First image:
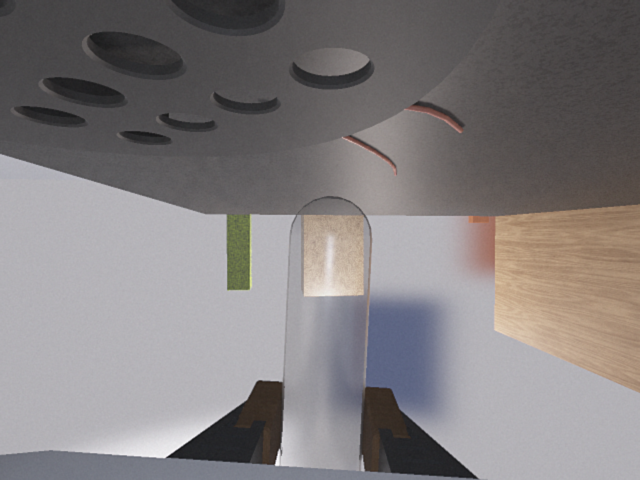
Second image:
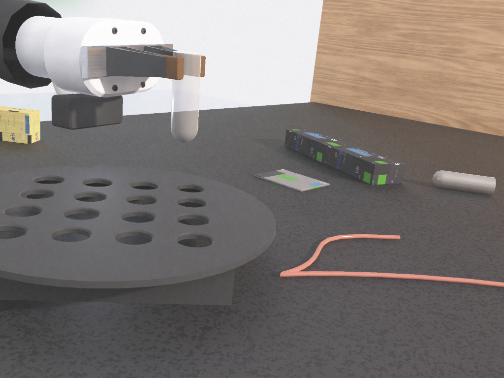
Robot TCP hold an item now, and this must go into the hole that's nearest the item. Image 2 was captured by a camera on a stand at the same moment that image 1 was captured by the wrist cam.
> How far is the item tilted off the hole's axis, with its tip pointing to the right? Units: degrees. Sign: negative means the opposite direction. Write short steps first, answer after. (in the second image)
Tip at (183, 141)
50 mm back along its center line: (186, 76)
If it were straight, that would be at (188, 76)
The difference has a component of 2.0 px to the left
At about 1.33 px/mm, that's 2.0 / 1.33 = 1.5 mm
Its rear end leans asin(1.5 / 50) = 2° that way, so its tip points to the right
So: 2
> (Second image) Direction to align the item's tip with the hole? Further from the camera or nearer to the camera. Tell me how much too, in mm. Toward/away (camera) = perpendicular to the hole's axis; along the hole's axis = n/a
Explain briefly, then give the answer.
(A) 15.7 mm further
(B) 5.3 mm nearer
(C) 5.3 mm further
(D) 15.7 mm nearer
The second image: tip at (183, 141), hole at (190, 187)
The first image: tip at (332, 197), hole at (331, 71)
Let g be the gap along the axis, d the offset away from the second image's camera, and s the offset to the right in the second image
s ≈ -7.6 mm
In the second image it looks 36.0 mm out along the axis: 0.96 g + 0.29 d = 36.0
In the first image it looks 0.2 mm across the axis (right is positive): 0.83 d + 0.55 s = 0.2
Solving: g = 35.9 mm, d = 5.3 mm
So: B
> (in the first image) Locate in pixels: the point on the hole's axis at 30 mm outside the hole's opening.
(331, 179)
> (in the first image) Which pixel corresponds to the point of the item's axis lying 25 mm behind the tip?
(327, 295)
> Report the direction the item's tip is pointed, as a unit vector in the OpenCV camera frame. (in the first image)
[0.05, -1.00, -0.01]
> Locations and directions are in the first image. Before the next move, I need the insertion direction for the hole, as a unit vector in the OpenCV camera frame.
[0.00, -1.00, -0.02]
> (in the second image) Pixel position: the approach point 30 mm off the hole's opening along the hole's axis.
(193, 151)
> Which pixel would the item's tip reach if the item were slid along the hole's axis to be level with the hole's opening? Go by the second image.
(180, 185)
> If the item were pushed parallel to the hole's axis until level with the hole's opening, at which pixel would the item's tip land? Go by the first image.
(332, 53)
